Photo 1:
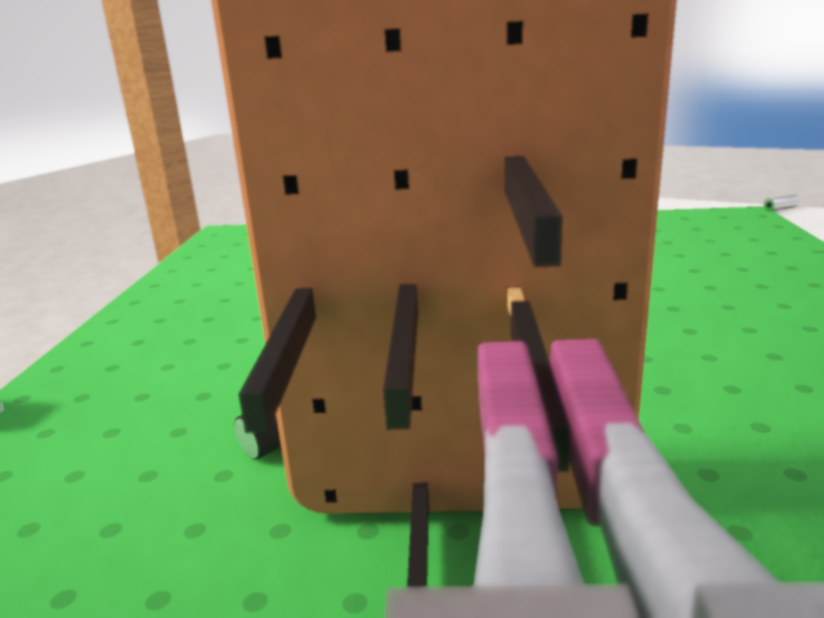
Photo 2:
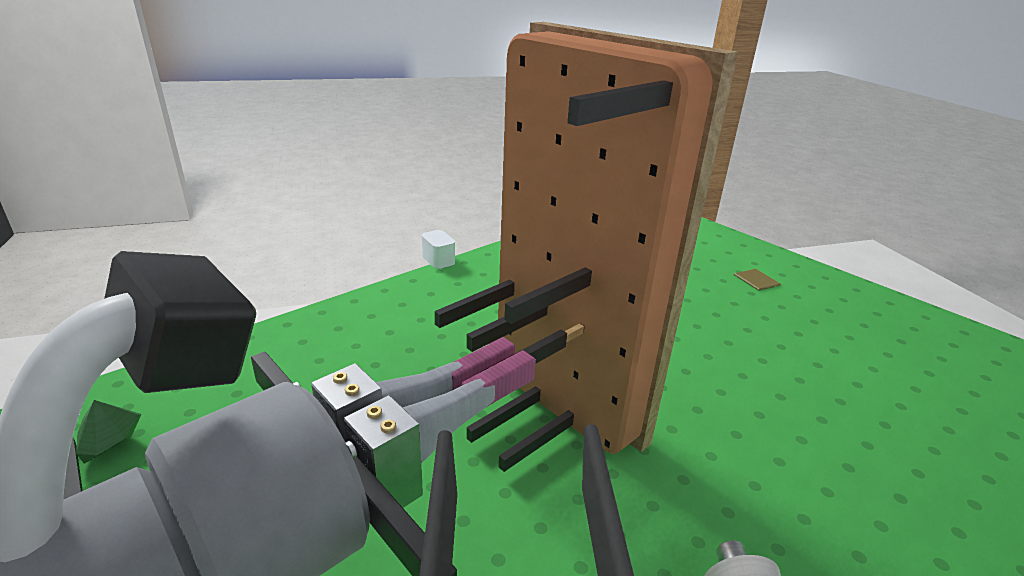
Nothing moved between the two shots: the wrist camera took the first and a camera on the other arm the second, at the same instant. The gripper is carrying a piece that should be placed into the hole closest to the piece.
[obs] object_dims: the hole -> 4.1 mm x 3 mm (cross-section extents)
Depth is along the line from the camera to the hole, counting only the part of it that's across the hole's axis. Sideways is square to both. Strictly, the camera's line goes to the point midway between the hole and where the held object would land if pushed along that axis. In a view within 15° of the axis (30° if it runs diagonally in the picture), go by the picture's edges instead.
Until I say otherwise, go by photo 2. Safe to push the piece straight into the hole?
Yes. It's lined up and straight, so push it straight in.

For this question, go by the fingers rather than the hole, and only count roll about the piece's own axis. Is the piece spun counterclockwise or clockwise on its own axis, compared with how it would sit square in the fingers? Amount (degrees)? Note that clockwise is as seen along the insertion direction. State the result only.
0°

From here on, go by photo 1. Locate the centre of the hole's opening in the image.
[513, 295]

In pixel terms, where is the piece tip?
[513, 295]

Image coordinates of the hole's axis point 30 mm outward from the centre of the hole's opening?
[530, 358]

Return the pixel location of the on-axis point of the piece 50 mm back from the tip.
[547, 419]

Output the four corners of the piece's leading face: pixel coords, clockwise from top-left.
[507, 287], [520, 287], [520, 303], [507, 304]

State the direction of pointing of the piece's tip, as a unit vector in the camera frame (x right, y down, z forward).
[0.04, -0.39, 0.92]

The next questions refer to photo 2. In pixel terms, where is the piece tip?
[581, 328]

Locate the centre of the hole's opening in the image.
[581, 328]

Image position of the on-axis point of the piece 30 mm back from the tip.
[533, 354]

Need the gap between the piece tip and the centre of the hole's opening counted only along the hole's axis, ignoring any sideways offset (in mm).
0.2 mm

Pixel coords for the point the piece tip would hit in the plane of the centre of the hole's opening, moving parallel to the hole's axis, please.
[581, 328]

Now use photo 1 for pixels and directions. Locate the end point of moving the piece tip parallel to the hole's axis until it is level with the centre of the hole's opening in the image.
[513, 295]
